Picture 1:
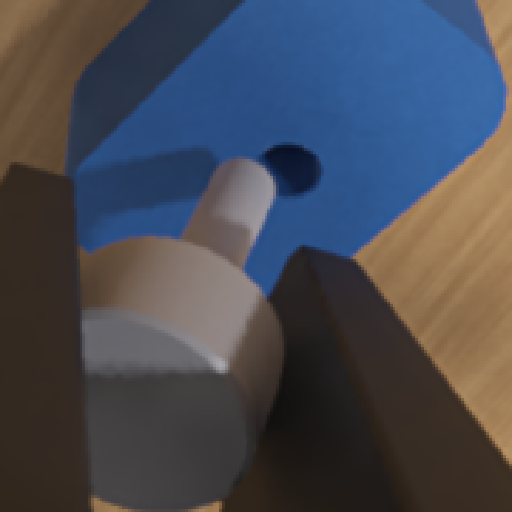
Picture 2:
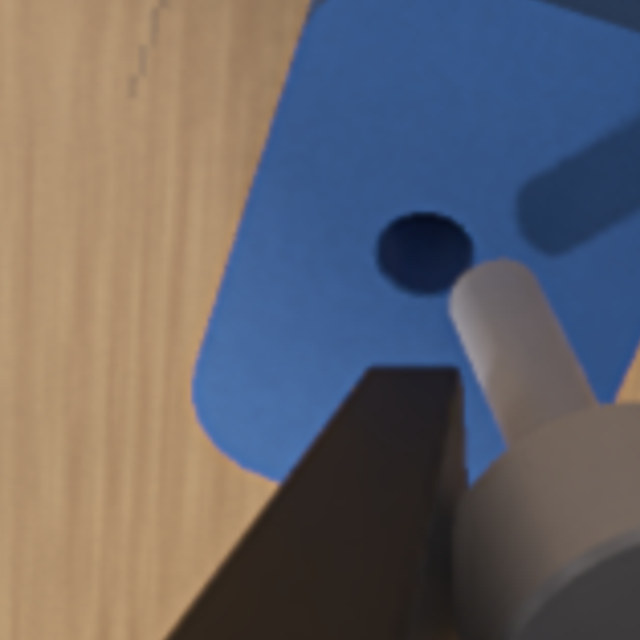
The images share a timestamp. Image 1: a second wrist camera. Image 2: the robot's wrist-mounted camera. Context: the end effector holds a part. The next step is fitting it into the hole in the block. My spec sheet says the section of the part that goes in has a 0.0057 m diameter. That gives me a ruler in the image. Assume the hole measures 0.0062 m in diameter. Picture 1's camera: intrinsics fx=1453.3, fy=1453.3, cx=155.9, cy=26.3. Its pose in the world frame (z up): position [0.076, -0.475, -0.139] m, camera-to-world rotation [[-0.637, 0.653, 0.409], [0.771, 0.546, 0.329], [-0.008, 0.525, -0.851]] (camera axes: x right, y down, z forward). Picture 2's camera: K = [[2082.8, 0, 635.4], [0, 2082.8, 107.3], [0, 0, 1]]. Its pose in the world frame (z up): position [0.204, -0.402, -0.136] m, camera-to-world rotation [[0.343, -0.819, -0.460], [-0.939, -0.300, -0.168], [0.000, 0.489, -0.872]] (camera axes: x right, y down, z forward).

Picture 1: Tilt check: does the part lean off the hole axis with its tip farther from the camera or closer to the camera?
farther
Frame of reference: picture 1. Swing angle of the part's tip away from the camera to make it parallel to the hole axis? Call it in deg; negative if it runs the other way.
-9
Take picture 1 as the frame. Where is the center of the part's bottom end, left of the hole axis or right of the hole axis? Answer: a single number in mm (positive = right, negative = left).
-4.0
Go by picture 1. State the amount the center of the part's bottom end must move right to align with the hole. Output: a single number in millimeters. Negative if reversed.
4.0
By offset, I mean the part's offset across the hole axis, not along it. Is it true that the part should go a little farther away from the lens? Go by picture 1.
Yes
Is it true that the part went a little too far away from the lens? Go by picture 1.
No
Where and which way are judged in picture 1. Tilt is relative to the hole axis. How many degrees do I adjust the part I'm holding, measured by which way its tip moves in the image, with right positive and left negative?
-16°
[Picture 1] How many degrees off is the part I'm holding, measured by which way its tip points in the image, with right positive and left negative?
16°
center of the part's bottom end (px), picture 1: [243, 186]
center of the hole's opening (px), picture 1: [286, 172]
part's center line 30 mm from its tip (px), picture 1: [141, 397]
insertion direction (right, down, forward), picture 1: [0.01, -0.52, 0.85]
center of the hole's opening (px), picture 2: [426, 254]
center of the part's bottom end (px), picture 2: [495, 298]
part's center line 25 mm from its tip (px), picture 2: [617, 566]
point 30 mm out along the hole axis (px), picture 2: [374, 582]
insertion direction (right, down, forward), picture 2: [0.00, -0.49, 0.87]
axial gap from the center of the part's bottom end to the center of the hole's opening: 4.4 mm
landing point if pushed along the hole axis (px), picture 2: [499, 258]
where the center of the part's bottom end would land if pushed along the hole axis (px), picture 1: [241, 156]
